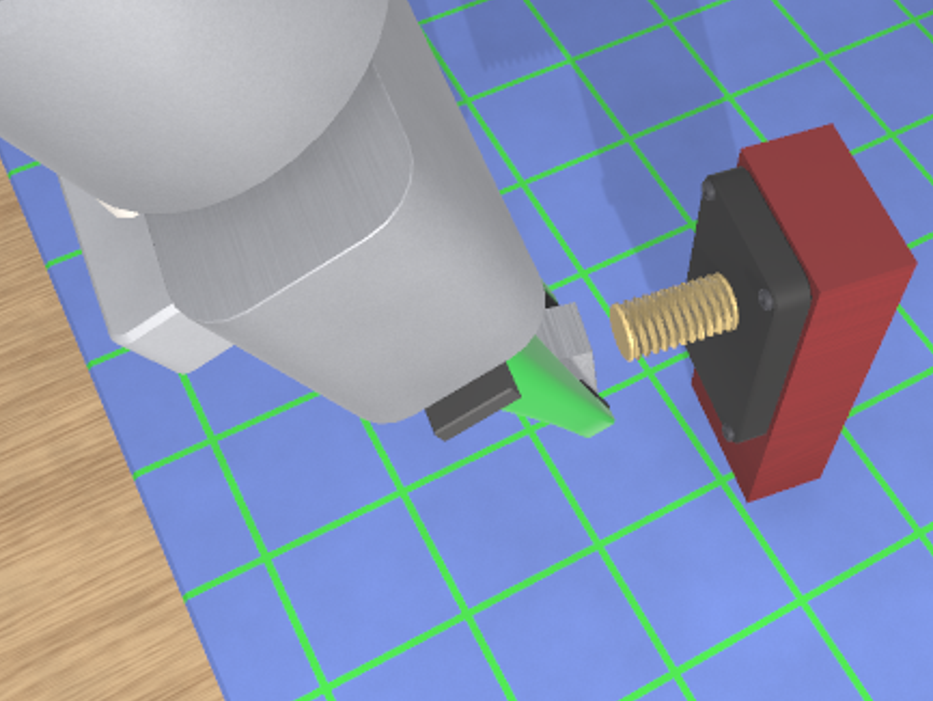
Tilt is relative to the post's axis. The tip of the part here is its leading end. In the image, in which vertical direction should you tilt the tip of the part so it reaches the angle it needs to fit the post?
Up
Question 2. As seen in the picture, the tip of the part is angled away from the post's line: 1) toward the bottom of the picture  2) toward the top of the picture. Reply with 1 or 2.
1
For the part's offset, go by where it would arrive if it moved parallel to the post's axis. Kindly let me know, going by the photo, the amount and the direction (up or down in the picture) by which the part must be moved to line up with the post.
Up, 2.5 mm
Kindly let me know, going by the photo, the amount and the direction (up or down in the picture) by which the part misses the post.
Down, 2.5 mm
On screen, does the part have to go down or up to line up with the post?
Up
